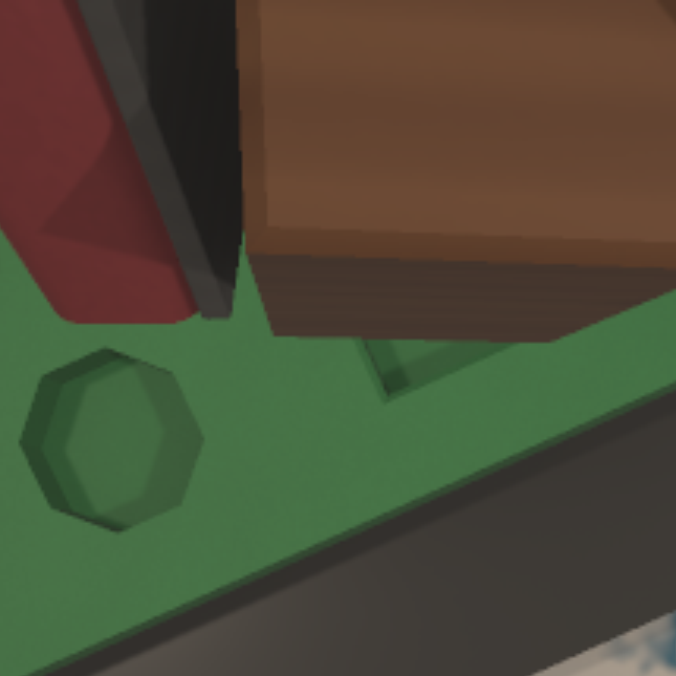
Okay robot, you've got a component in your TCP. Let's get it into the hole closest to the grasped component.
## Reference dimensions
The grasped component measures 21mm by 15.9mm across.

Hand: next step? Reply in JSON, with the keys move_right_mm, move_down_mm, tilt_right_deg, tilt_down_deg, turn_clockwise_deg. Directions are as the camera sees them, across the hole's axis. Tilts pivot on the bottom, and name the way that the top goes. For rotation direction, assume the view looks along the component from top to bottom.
{"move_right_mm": -4.7, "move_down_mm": -8.9, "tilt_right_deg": -10, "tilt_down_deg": -4, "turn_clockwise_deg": -24}

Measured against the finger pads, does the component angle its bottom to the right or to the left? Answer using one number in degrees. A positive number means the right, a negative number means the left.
-12
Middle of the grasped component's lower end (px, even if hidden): (410, 233)
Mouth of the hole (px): (438, 292)
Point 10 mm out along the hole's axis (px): (430, 278)

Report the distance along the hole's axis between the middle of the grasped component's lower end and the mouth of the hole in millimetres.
Unclear from nearly end-on: roughly 72 to 94 mm. A look from the side would help.
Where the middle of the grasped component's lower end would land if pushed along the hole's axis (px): (477, 365)
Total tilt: 11 deg
